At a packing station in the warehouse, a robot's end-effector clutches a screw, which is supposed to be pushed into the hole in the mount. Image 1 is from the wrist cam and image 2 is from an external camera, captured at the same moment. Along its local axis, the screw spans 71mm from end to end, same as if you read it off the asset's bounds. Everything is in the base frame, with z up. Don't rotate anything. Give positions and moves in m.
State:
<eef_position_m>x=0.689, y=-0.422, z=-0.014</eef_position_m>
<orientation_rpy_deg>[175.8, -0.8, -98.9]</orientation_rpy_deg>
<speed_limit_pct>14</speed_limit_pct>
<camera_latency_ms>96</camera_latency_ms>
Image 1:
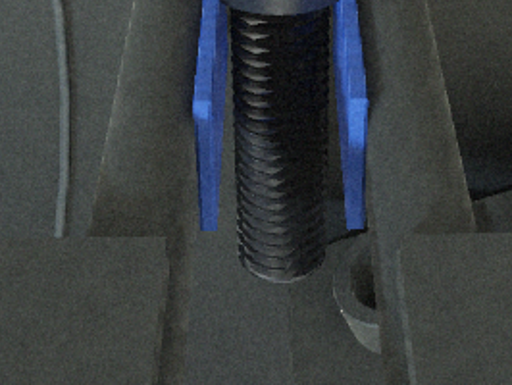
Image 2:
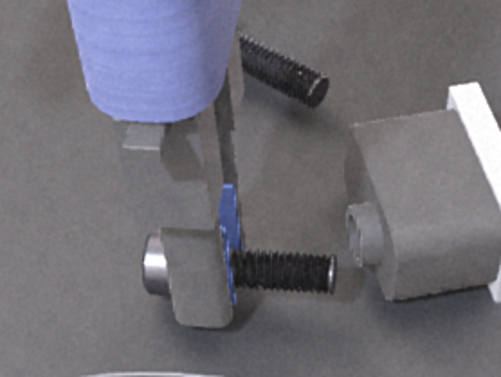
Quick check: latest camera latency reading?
96 ms
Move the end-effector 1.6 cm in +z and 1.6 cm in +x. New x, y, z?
x=0.705, y=-0.422, z=0.002
